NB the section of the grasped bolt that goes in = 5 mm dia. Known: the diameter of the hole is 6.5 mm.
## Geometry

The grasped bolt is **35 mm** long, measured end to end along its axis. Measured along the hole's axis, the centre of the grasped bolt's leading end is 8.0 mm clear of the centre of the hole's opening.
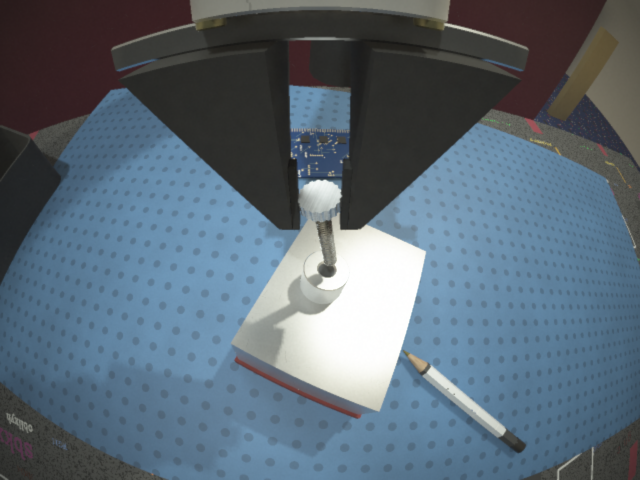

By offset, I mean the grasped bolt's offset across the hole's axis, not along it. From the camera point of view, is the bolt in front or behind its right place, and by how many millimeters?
In front, 1.1 mm
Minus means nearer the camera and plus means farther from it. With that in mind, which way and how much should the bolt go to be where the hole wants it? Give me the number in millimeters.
+1.1 mm
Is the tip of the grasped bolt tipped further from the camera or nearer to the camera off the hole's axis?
Further
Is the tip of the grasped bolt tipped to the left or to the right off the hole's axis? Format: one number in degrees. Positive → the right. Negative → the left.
14
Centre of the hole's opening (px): (326, 269)
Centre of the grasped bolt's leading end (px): (330, 260)
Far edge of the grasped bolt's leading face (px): (332, 255)
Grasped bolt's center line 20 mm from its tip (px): (324, 228)
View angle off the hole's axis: 32°
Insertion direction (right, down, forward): [-0.15, 0.59, 0.79]
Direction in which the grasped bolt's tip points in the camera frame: [0.11, 0.55, 0.83]
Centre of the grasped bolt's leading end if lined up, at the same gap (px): (330, 258)
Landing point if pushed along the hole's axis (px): (326, 271)
